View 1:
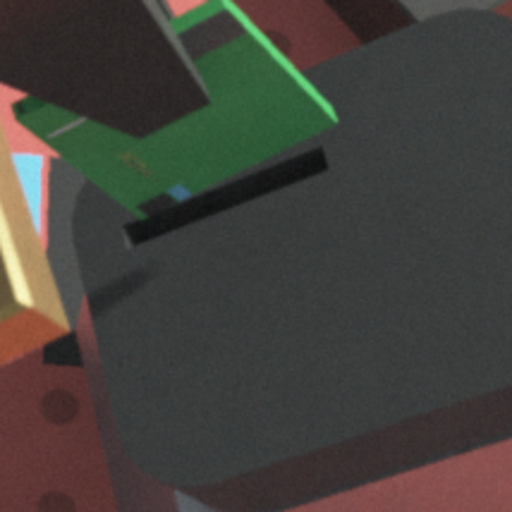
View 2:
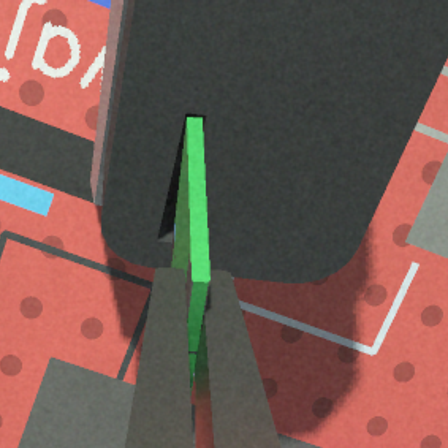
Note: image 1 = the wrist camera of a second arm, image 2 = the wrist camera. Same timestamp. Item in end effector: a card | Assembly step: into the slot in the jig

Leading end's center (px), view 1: x=235, y=165
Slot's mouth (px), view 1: x=222, y=198
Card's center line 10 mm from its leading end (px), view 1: x=200, y=133
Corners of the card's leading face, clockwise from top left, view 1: x=136, y=204, x=332, y=108, x=338, y=124, x=141, y=220
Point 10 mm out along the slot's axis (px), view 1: x=187, y=170
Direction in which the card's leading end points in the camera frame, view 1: [0.55, 0.30, 0.77]
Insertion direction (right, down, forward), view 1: [0.57, 0.29, 0.77]
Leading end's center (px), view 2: x=185, y=187
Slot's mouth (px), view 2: x=180, y=182
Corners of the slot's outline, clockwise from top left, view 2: x=185, y=112, x=206, y=115, x=175, y=243, x=157, y=240
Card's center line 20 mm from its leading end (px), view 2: x=188, y=283
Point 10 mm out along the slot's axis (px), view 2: x=181, y=226
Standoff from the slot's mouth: 0.65 cm
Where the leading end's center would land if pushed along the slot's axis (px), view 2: x=184, y=159
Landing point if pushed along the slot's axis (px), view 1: x=257, y=183
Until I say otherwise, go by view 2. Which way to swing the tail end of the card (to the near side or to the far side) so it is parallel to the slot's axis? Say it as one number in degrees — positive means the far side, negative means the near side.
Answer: 1
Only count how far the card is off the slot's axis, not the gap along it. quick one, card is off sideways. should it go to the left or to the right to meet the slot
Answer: to the left
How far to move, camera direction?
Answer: 4.3 mm away from the camera.
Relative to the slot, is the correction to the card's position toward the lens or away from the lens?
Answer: Away from the lens
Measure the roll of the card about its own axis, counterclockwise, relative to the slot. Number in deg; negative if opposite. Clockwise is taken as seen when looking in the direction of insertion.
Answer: 5
